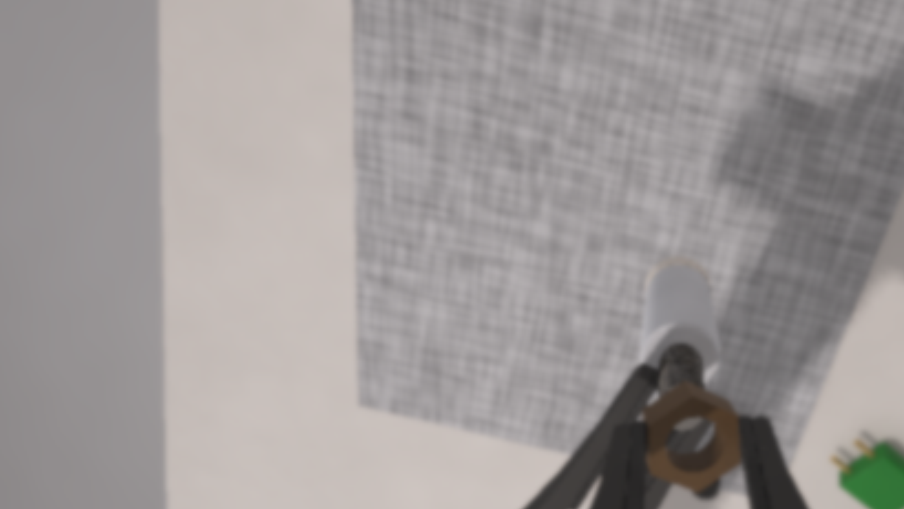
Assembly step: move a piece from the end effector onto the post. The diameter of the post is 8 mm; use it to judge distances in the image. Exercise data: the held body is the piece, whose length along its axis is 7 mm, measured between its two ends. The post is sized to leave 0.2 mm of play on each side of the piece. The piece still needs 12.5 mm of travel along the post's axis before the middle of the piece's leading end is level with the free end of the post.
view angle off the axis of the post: 21.8°
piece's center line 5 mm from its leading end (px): [692, 440]
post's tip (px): [682, 408]
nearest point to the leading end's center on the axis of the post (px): [683, 440]
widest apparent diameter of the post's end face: 48 px
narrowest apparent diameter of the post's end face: 44 px
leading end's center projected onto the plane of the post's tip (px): [685, 396]
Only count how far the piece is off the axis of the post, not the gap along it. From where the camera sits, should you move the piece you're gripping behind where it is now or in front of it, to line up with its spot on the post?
Behind
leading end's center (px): [686, 427]
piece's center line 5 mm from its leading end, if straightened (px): [686, 441]
